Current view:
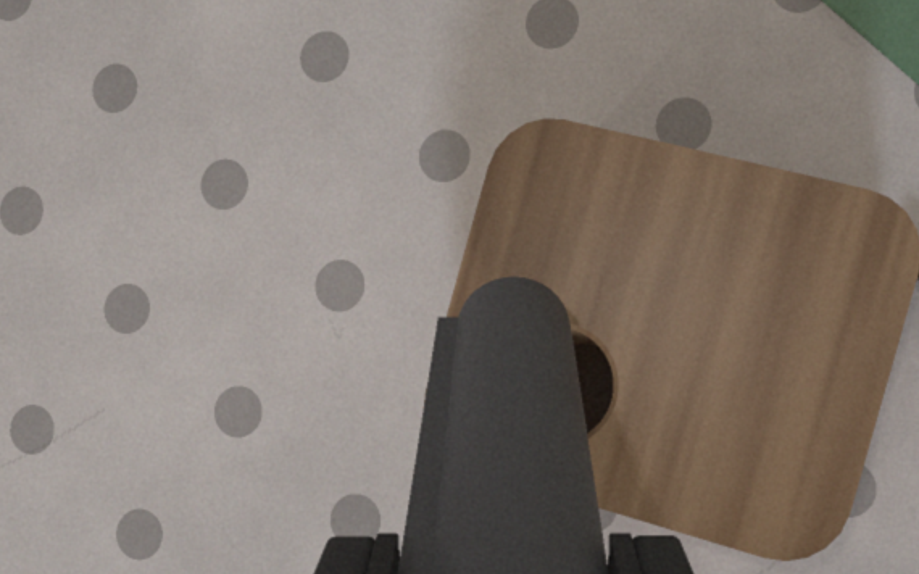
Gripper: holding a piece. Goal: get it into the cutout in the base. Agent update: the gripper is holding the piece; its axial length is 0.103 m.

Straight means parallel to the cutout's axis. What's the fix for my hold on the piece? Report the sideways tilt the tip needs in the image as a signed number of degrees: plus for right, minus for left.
11°
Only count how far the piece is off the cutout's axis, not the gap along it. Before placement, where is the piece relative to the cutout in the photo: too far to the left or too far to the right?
It's too far to the left.
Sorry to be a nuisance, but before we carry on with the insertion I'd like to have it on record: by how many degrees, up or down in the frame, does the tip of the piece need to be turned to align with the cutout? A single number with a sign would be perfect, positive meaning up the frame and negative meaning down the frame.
-27°
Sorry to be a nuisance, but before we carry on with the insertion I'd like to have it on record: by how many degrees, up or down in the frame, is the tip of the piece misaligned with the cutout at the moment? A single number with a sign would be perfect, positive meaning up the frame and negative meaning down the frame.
+27°
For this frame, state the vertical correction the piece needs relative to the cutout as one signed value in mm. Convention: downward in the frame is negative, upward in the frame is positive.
-8.3 mm
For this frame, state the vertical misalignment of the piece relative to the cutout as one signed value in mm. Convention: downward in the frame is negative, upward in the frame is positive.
+8.3 mm
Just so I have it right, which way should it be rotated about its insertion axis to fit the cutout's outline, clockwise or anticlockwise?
Clockwise
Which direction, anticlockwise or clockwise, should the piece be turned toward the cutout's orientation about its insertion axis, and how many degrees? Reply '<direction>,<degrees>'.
clockwise,13
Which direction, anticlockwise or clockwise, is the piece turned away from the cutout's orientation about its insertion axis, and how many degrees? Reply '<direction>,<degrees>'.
anticlockwise,13
